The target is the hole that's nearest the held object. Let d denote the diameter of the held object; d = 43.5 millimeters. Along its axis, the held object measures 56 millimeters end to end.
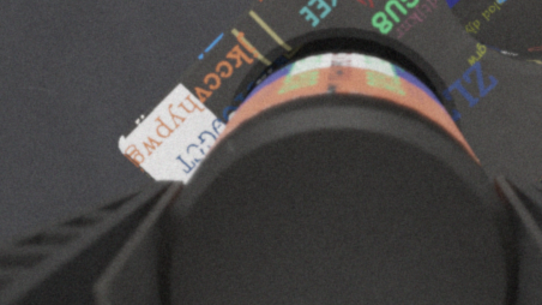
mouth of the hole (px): (343, 148)
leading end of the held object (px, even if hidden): (342, 161)
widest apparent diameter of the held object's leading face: 206 px
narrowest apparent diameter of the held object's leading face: 197 px
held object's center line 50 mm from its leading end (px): (340, 271)
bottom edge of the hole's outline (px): (344, 250)
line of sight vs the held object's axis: 16°
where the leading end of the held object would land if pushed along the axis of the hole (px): (342, 148)
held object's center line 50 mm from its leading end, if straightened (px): (340, 271)
